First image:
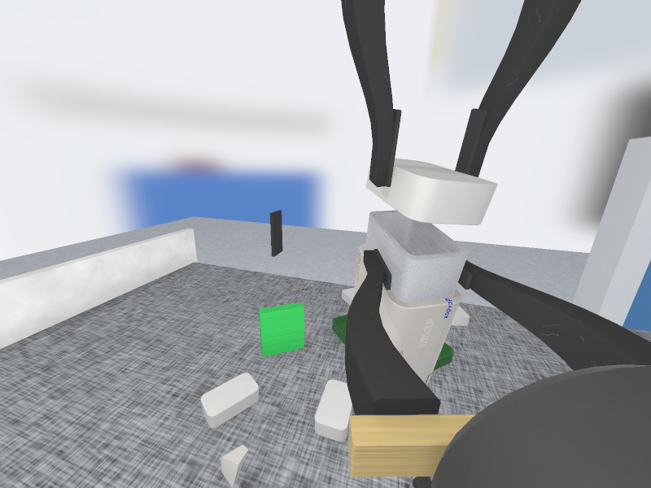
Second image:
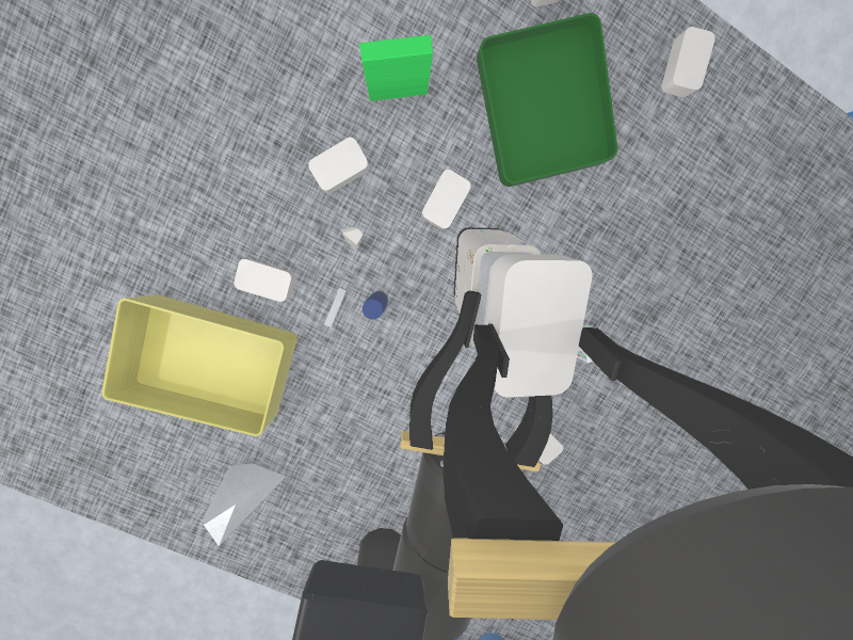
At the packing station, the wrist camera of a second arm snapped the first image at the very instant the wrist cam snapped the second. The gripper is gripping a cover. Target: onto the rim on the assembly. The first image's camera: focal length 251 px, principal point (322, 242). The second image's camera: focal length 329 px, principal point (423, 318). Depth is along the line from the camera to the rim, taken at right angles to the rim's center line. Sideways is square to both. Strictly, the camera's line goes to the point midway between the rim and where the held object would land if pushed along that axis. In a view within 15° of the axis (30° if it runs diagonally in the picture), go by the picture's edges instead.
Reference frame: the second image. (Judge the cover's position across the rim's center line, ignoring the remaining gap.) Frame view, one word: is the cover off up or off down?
up
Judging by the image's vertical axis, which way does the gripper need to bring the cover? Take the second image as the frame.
Down
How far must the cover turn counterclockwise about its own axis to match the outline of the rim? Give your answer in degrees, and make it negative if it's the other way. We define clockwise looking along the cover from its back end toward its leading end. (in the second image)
0
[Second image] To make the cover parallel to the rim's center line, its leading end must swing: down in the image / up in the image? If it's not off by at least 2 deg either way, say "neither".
Up
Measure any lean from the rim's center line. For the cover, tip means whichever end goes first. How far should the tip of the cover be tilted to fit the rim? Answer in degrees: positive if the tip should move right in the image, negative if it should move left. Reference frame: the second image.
+6°
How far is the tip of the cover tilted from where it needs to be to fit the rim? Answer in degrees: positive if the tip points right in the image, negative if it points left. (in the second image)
-6°
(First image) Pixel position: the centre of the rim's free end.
(411, 230)
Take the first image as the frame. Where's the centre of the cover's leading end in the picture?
(414, 201)
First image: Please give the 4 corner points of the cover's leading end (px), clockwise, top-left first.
(362, 184), (416, 189), (489, 226), (412, 222)
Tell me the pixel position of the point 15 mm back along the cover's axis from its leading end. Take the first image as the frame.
(423, 172)
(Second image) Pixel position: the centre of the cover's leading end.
(524, 319)
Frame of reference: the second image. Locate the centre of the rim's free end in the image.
(514, 314)
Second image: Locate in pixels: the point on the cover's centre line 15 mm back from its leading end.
(538, 331)
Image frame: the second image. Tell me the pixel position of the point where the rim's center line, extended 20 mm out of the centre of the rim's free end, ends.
(526, 330)
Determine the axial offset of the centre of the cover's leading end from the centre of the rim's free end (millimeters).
14.7 mm
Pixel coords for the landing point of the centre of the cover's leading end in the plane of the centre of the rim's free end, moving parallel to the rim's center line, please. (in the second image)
(515, 308)
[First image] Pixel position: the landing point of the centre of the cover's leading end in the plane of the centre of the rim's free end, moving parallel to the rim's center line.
(409, 227)
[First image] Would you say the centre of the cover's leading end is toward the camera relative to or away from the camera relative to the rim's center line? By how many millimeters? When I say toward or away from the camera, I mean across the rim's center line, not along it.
Away, 2.6 mm
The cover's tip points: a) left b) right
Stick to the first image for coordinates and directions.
a
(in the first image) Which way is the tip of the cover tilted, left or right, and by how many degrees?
Left, 4 degrees
